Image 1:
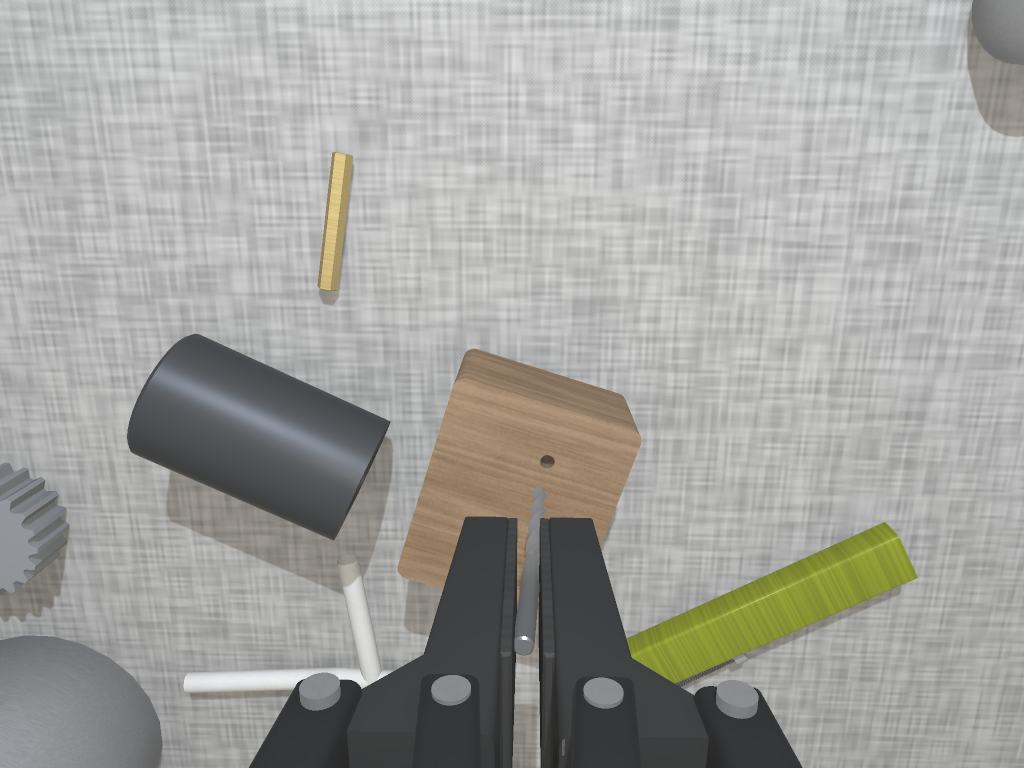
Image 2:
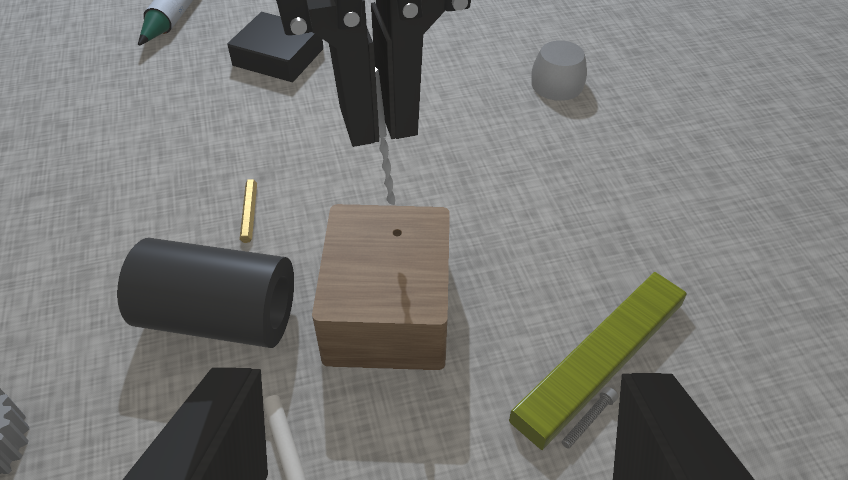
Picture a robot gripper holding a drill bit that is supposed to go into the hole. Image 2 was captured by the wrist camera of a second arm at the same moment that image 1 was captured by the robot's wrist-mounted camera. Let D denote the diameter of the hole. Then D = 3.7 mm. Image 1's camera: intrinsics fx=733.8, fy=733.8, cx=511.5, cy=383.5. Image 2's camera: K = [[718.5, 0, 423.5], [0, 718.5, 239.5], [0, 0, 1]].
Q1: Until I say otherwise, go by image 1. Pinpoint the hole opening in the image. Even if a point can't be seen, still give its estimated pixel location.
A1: (547, 462)

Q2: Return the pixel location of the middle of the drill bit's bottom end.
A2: (540, 491)

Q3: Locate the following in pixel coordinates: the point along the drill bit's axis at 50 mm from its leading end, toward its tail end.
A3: (527, 606)

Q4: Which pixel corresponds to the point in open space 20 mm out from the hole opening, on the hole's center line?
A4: (549, 494)

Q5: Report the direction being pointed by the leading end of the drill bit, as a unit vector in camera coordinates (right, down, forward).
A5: [0.08, -0.25, 0.96]

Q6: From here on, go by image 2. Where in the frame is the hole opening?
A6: (397, 232)

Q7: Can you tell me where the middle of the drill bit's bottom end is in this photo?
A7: (391, 202)

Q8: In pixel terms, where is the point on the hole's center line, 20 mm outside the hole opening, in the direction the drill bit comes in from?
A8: (395, 198)

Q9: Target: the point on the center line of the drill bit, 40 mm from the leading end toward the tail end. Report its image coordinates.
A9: (380, 122)

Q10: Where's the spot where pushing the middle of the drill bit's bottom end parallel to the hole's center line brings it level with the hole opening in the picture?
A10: (392, 233)

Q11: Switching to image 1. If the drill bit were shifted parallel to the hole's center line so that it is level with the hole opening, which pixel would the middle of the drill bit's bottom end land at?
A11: (540, 462)

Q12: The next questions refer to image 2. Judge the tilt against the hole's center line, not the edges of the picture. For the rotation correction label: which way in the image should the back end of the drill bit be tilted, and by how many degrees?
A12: Right, 4°

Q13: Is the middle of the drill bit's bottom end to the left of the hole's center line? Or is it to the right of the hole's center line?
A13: left

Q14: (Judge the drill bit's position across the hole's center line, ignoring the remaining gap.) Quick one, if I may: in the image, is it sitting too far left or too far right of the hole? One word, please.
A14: left

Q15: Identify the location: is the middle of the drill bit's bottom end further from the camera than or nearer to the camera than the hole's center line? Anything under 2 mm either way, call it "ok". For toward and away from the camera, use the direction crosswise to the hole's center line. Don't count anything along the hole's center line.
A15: ok
